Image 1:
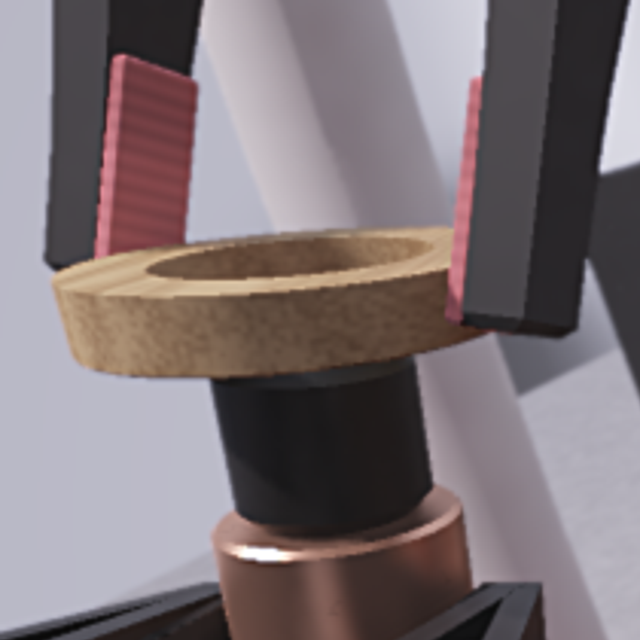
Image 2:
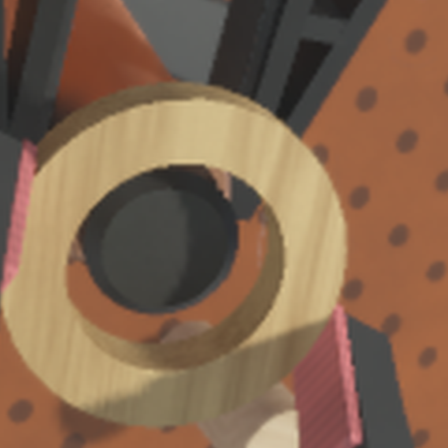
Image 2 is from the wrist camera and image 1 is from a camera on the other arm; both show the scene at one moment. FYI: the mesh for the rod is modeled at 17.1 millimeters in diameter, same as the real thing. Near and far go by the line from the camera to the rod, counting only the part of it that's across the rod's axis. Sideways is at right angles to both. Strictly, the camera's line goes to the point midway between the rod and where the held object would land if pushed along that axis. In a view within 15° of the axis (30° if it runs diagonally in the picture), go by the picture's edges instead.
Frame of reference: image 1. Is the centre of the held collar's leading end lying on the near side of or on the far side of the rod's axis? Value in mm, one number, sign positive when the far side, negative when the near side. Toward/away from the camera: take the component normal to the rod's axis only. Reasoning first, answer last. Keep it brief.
Image 1: leading end at (311, 329), rod at (311, 347)
Image 2: leading end at (163, 245), rod at (165, 249)
Let g be the gap along the axis, d the offset away from image 1's camera, and s the offset to the right in image 1
s ≈ 0.2 mm
In image 1 it looks 1.7 mm out along the axis: 0.98 g + 0.2 d = 1.7
In image 2 it looks -0.4 mm out along the axis: 0.43 g + 0.89 d - 0.15 s = -0.4
Solving: g = 2.0 mm, d = -1.4 mm
Final answer: -1.4
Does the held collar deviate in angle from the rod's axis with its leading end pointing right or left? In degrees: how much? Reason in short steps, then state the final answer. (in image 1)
Leading end at (311, 329)
10 mm back along its center line: (287, 216)
If it were straight, that would be at (292, 216)
The difference has a component of 4.6 px left
At about 12.9 px/mm, that's 4.6 / 12.9 = 0.4 mm
Its tail end leans asin(0.4 / 10) = 2° that way, so its leading end points right
Final answer: 2° right
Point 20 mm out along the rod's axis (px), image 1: (272, 119)
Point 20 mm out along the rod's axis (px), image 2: (203, 331)
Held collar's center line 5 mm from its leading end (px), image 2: (174, 264)
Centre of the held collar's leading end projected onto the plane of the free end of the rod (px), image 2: (160, 238)
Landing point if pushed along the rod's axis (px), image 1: (315, 350)
